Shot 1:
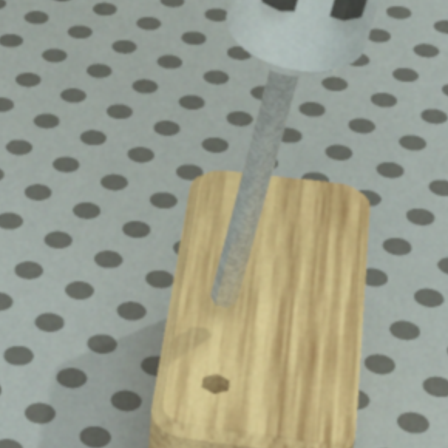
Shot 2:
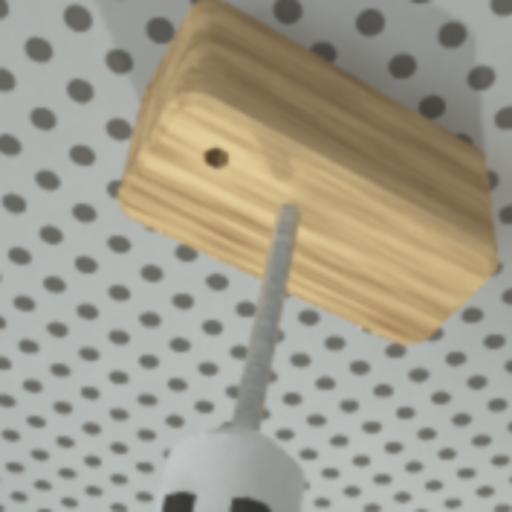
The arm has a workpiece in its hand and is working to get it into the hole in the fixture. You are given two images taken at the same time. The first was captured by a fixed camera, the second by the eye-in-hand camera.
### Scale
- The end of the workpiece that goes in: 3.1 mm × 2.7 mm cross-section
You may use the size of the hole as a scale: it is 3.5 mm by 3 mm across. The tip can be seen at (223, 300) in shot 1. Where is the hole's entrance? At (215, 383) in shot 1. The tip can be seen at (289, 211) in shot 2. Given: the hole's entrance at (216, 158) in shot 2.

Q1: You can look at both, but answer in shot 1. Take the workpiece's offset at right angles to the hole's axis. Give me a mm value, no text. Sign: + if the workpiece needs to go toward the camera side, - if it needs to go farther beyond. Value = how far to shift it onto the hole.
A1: 10.7
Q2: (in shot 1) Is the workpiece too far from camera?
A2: Yes
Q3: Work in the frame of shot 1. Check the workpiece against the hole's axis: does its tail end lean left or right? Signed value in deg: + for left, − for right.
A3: -7
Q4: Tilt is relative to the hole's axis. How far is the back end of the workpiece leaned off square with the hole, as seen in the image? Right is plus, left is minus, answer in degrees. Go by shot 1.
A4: 7°
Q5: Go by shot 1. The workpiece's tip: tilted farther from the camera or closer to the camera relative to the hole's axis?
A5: farther
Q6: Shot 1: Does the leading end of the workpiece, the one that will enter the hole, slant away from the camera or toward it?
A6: away
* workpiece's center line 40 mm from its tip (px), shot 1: (297, 23)
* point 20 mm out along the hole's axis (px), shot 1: (230, 246)
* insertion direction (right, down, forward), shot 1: [0.03, 0.79, 0.61]
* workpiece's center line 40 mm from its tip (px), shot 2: (235, 478)
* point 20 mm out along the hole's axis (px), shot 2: (199, 265)
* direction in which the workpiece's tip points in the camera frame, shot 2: [0.14, -0.81, 0.57]
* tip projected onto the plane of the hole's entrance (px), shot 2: (290, 193)
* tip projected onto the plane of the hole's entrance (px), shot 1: (220, 323)
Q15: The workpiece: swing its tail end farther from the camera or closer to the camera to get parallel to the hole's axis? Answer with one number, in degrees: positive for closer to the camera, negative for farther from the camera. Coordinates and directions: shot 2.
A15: 5
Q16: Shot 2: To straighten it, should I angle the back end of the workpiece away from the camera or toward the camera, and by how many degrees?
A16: Toward the camera, 5 degrees
